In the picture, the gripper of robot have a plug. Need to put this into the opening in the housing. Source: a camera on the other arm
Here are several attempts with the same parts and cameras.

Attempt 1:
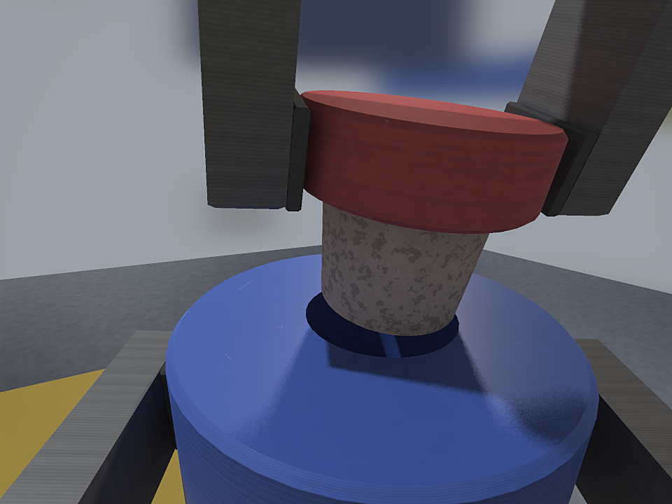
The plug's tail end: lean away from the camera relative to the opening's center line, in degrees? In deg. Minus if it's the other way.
-6
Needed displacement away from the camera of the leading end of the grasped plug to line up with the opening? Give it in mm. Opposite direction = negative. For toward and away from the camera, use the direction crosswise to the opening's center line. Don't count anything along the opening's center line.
-2
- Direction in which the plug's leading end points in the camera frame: [-0.11, 0.88, 0.45]
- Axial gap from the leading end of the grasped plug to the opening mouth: 4 mm

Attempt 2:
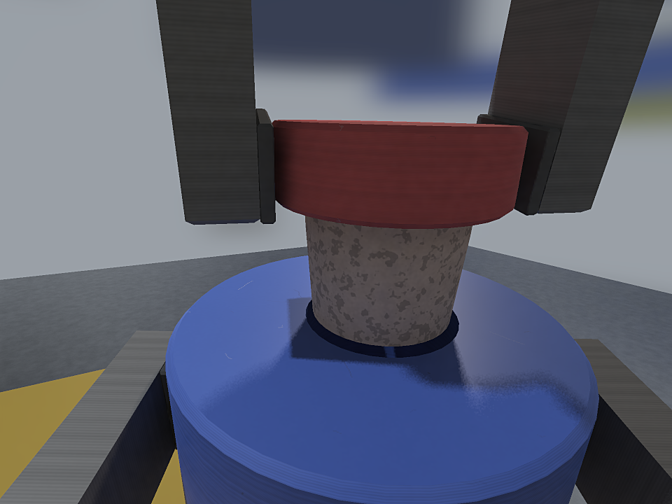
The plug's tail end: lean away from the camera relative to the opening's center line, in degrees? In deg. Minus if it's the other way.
0
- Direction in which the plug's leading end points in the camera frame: [-0.02, 0.94, 0.34]
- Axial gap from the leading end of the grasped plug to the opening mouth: 1 mm

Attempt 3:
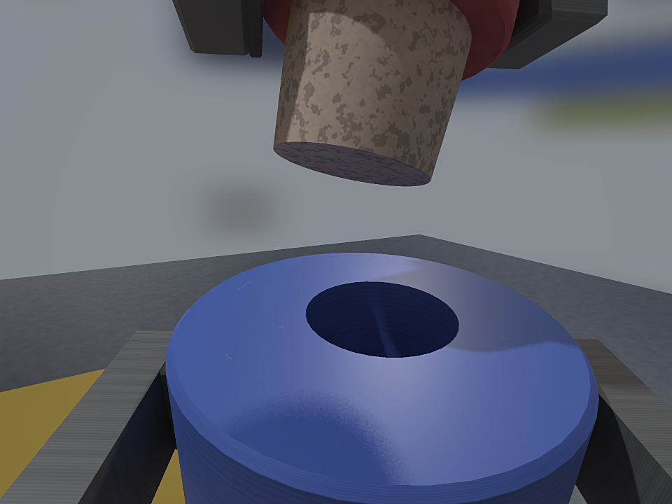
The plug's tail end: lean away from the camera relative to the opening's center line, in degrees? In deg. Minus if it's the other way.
19
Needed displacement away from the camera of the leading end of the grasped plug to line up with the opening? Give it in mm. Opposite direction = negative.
3
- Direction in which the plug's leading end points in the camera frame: [-0.20, 0.98, 0.04]
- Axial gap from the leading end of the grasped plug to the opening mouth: 32 mm

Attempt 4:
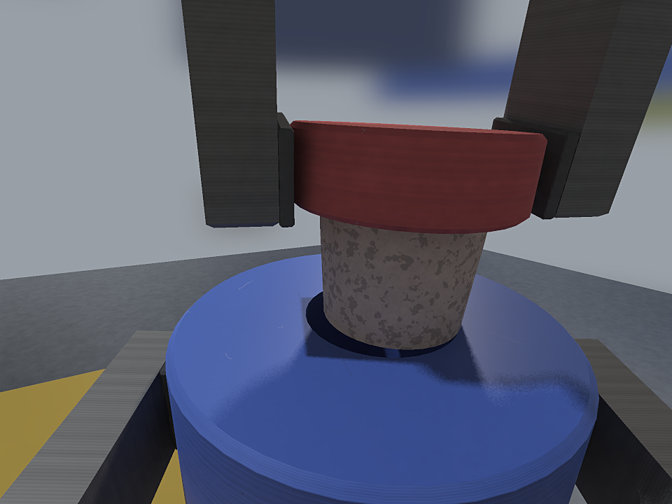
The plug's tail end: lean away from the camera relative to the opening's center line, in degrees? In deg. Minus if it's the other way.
0
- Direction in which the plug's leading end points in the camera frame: [-0.05, 0.94, 0.34]
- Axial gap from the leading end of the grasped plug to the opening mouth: 1 mm

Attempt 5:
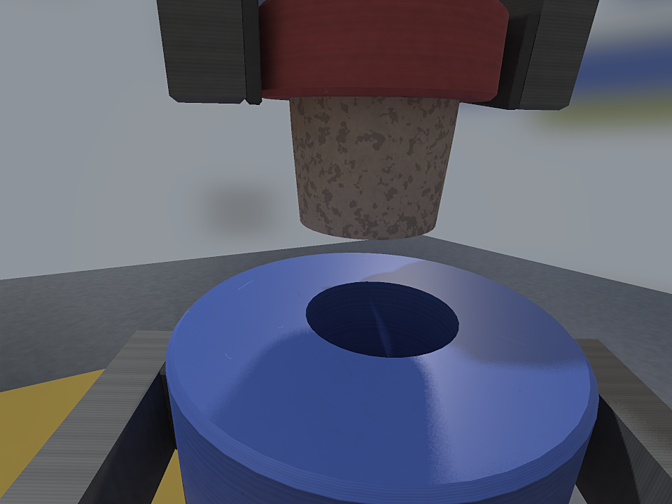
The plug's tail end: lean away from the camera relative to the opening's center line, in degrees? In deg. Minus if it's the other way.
0
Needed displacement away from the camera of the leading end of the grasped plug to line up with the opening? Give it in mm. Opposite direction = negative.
-7
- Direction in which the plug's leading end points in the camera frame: [-0.02, 0.94, 0.34]
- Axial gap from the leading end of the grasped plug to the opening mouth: 20 mm

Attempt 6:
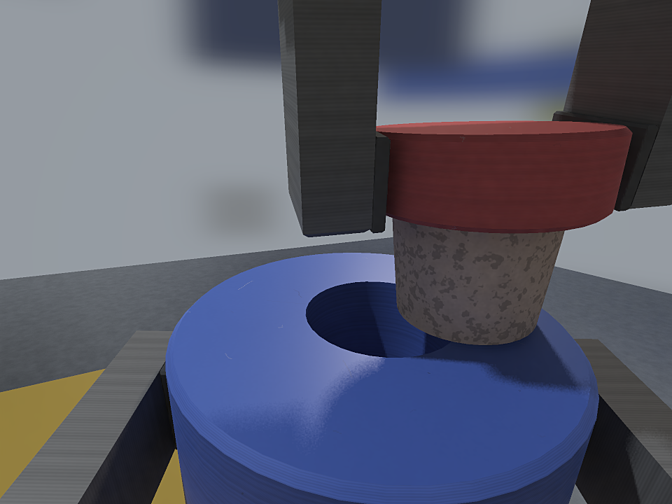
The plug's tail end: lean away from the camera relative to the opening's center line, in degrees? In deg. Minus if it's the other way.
-2
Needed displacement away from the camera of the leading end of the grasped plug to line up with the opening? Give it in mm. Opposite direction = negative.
-7
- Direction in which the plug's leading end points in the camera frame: [0.03, 0.93, 0.36]
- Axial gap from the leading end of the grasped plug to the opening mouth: 1 mm

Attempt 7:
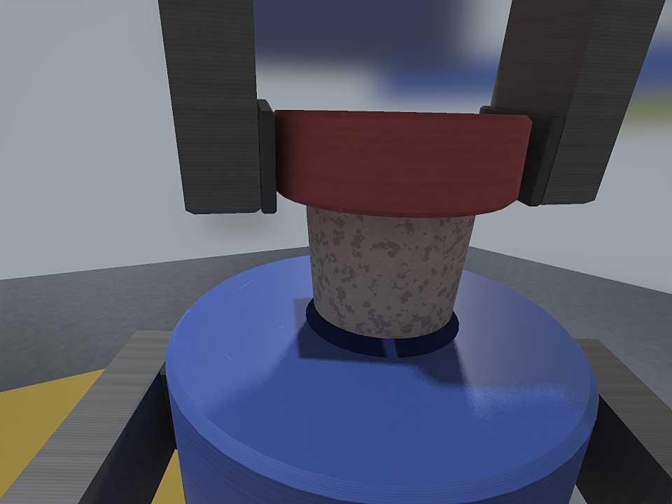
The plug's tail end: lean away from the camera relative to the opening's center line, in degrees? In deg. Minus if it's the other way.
0
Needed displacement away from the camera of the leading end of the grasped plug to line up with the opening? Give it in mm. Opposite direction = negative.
0
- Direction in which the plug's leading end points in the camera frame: [-0.02, 0.94, 0.34]
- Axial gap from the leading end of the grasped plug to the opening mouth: 3 mm

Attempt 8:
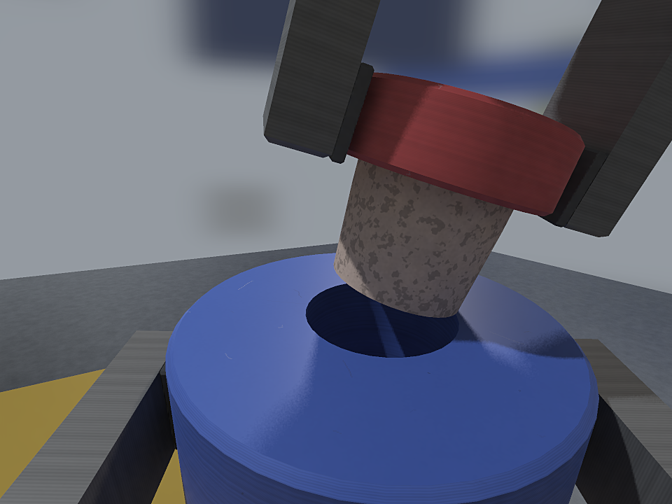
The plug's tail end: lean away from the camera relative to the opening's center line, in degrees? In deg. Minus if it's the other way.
5
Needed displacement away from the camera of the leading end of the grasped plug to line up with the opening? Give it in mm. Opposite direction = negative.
-6
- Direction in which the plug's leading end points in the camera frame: [-0.29, 0.91, 0.30]
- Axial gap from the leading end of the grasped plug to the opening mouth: 5 mm
